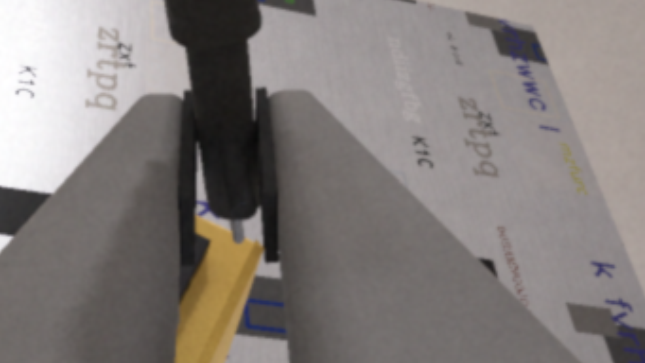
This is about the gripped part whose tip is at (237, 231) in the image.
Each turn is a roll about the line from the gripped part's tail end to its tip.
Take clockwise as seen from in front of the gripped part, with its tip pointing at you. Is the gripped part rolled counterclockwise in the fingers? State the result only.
No
